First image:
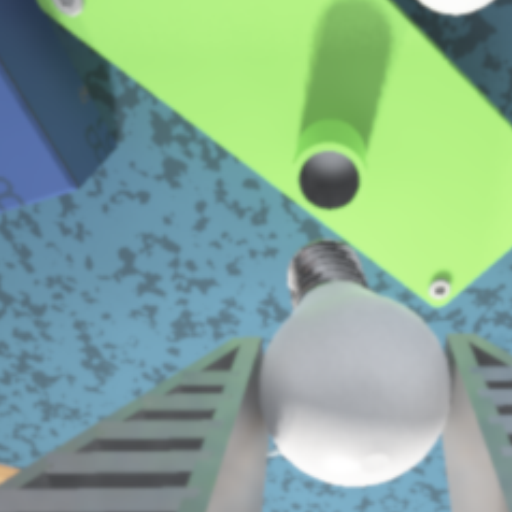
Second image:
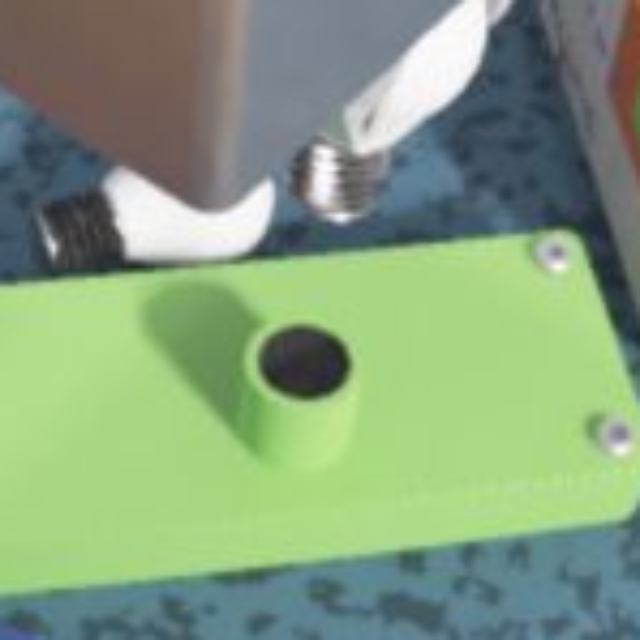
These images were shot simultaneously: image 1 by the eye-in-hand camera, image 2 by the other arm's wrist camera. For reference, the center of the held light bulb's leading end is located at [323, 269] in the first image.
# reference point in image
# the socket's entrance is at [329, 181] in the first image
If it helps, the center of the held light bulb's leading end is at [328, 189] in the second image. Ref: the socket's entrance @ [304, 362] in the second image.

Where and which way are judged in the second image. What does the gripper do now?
Tilt the held light bulb's rear end 8 degrees to the left and 7 degrees nearer to the camera, pivoting on its leading end. Then guide it straight in.
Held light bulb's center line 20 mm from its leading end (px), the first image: [345, 353]
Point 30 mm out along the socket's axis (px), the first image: [324, 253]
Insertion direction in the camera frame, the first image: [0.00, -0.63, 0.78]
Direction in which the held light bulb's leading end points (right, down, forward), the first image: [-0.17, -0.66, 0.73]
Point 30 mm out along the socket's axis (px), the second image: [324, 217]
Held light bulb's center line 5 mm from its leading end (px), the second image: [337, 159]
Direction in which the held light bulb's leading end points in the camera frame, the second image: [-0.15, 0.74, 0.65]
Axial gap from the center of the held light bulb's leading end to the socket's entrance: 35.2 mm
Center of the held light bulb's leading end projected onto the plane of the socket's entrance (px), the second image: [304, 362]
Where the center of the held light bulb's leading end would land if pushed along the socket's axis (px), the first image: [329, 181]
